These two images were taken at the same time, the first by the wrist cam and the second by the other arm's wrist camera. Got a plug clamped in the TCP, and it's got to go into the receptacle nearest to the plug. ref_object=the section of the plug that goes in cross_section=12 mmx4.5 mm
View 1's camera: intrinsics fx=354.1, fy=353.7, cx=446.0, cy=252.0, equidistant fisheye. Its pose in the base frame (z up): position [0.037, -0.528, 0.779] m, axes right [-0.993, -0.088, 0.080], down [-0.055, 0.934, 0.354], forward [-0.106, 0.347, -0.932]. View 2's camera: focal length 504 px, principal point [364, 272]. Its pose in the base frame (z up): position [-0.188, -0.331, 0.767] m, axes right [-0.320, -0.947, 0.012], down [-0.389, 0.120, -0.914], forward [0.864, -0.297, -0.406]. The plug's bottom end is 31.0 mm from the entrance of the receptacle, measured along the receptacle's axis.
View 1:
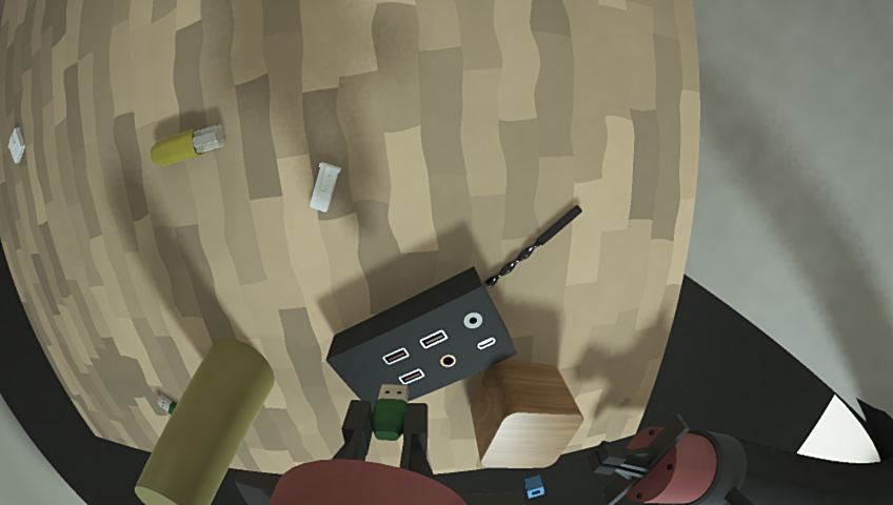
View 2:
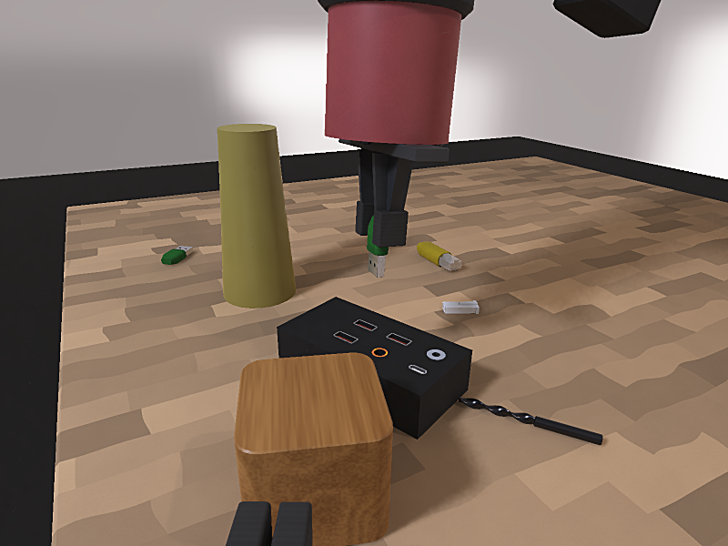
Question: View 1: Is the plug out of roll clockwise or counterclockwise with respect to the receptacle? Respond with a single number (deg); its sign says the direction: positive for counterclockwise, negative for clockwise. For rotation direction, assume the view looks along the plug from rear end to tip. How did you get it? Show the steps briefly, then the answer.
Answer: Across its tip, its midline runs from [381, 387] to [408, 388]
Matched to the receptacle, that would run from [384, 392] to [406, 383]
So it's rolled about 28° clockwise
Answer: -28
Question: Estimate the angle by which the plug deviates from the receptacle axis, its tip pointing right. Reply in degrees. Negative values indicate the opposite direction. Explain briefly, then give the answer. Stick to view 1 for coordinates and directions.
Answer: Tip at [395, 388]
30 mm back along its center line: [386, 435]
If it were straight, that would be at [392, 438]
The difference has a component of 6.0 px left
At about 2.59 px/mm, that's 6.0 / 2.59 = 2.3 mm
Its rear end leans asin(2.3 / 30) = 4° that way, so its tip points right
Answer: 4
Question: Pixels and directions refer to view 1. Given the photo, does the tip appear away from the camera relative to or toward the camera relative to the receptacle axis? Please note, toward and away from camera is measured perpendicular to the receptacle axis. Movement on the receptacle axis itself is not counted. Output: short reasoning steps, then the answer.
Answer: View 1: tip at [395, 388], receptacle at [395, 356]
View 2: tip at [375, 273], receptacle at [365, 325]
Let g be the gap along the axis, d the offset away from view 1's camera, and s the offset to the right in view 1
s ≈ 0.6 mm
In view 1 it looks 14.8 mm out along the axis: 0.61 g + 0.79 d = 14.8
In view 2 it looks 27.3 mm out along the axis: 0.87 g - 0.15 d - 0.48 s = 27.3
Solving: g = 30.8 mm, d = -5.1 mm
Answer: toward
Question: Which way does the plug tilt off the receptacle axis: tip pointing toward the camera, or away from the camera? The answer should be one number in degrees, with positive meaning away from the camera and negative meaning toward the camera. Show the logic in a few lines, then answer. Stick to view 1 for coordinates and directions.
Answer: Tip at [395, 388]
30 mm back along its center line: [386, 435]
If it were straight, that would be at [392, 438]
The difference has a component of 3.0 px toward the camera
At about 1.57 px/mm, that's 3.0 / 1.57 = 1.9 mm
Its rear end leans asin(1.9 / 30) = 4° that way, so its tip points away from the camera
Answer: 4
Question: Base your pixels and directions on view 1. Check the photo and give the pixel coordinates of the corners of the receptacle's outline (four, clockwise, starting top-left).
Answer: [383, 357], [403, 348], [407, 355], [388, 363]
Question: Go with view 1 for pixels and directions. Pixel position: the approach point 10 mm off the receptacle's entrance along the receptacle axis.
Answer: [395, 368]
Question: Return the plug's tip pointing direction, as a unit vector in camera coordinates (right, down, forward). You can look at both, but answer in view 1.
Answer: [-0.01, -0.29, 0.96]
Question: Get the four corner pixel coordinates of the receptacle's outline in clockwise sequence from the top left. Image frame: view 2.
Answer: [354, 323], [359, 320], [376, 327], [371, 330]
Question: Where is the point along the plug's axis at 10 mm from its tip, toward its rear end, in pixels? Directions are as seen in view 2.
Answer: [377, 255]
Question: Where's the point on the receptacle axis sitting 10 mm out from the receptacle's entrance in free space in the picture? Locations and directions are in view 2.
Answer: [365, 309]
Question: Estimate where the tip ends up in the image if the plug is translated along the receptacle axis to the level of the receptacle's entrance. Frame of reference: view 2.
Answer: [374, 324]
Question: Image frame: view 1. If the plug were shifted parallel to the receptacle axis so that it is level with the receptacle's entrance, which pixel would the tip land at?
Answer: [397, 348]
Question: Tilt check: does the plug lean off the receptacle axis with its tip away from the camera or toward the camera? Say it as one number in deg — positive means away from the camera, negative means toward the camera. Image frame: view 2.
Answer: -5
